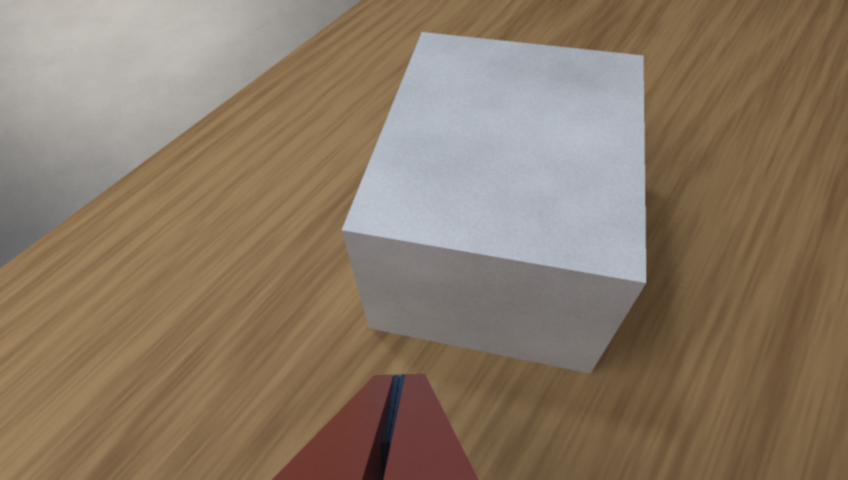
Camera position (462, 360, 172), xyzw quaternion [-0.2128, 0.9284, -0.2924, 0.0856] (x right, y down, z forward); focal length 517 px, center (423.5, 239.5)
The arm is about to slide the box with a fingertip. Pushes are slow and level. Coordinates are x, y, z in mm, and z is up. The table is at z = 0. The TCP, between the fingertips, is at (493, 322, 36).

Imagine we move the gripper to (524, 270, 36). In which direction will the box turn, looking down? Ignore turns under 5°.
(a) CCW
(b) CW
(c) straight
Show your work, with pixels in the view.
The push goes from (400, 390) to (390, 212).
In the view, it goes mostly up.
The center of mass is at (502, 195). Projected to the push's height, it's at (504, 183).
The push's line passes left of the center of mass.
Pushing up, left of the center of mass, turns it clockwise.
Answer: b

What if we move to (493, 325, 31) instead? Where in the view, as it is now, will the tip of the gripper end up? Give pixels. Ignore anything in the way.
(398, 404)
